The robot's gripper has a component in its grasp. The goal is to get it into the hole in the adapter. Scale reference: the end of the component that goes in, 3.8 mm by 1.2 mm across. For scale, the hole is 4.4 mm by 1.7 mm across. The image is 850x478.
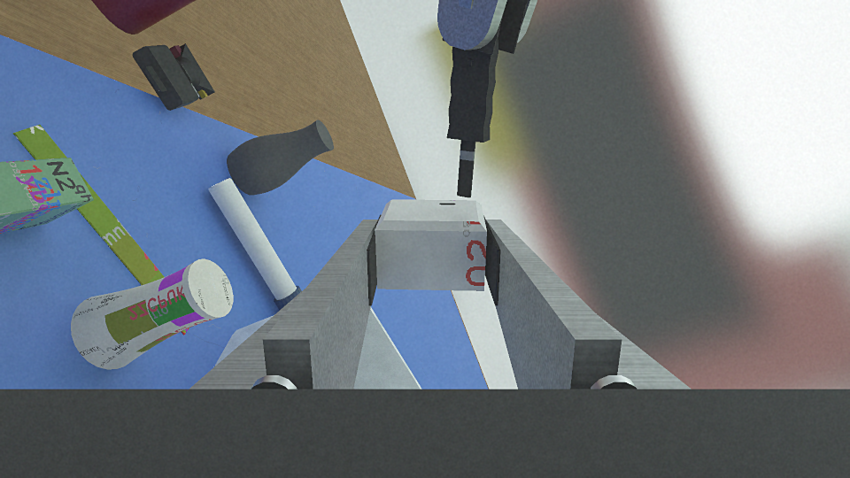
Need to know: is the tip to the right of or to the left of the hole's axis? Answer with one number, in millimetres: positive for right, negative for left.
4.3
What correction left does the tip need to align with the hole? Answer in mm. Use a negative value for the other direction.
4.3
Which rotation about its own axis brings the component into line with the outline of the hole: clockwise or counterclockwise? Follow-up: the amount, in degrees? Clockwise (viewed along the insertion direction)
Unclear from this view: probably between 16° counterclockwise and 47° counterclockwise. A closer look or another angle would help.
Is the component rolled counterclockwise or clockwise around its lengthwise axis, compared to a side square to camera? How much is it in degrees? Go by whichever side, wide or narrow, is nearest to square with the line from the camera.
Hard to tell from this view: somewhere between 25° clockwise and 6° counterclockwise. I'd look again from closer, or from another side.
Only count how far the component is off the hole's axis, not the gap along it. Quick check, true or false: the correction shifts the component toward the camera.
False
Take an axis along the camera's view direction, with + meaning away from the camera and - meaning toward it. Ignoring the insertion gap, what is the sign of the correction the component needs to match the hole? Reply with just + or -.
+
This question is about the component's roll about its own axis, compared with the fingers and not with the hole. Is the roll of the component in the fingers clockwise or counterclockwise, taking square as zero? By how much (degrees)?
Unclear from this view: probably between 12° clockwise and 20° counterclockwise. I'd look again from closer, or from another side.
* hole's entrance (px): (447, 203)
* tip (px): (463, 196)
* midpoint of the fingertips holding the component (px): (478, 47)
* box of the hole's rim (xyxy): [439, 202, 455, 204]
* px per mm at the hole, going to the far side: 1.1
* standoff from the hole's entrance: 2.8 mm
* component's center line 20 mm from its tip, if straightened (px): (466, 116)
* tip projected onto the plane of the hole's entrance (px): (463, 206)
